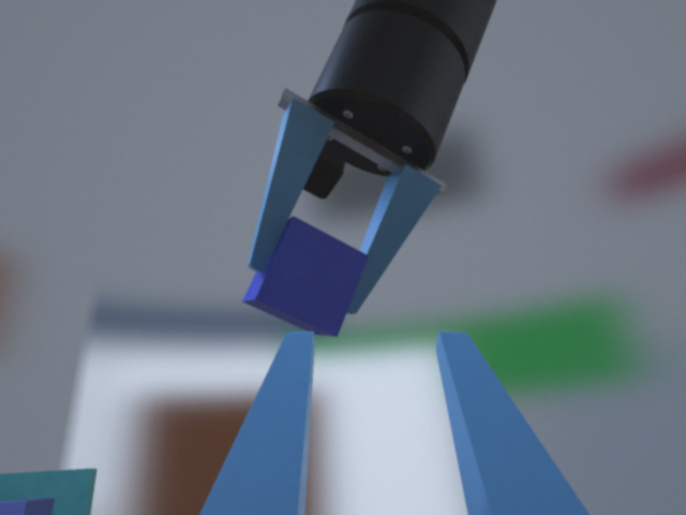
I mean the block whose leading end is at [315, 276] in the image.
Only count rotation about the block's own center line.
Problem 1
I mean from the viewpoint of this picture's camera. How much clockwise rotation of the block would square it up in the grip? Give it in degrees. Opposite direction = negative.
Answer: 0.0

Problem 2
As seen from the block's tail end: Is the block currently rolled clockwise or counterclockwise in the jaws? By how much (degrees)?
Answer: 0.0 deg

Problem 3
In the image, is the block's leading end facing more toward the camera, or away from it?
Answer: toward
